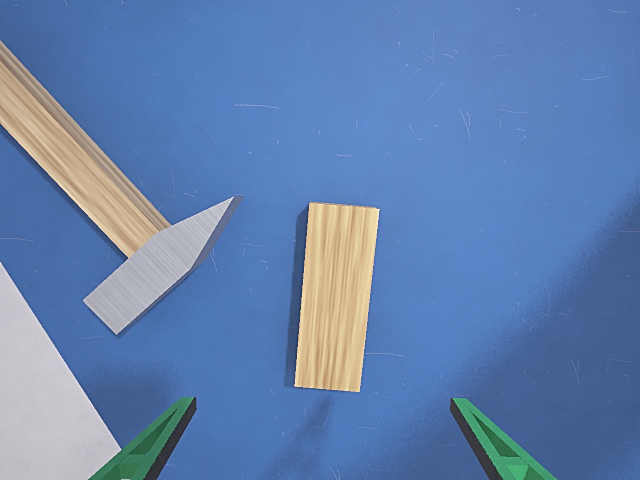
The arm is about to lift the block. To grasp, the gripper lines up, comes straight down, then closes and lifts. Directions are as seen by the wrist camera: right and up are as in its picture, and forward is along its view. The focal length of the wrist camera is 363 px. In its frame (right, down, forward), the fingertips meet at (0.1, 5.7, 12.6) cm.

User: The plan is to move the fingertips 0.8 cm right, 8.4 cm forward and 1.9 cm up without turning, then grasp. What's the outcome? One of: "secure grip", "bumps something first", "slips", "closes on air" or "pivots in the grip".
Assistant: closes on air

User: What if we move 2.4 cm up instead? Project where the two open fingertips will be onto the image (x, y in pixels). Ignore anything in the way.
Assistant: (196, 335) and (450, 336)

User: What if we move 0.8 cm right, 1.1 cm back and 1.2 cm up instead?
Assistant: (210, 380) and (489, 381)

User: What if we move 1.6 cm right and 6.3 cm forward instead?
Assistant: (267, 348) and (436, 349)

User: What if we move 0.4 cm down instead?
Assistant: (195, 414) and (448, 415)

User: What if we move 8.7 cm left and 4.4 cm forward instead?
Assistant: (44, 361) and (231, 361)
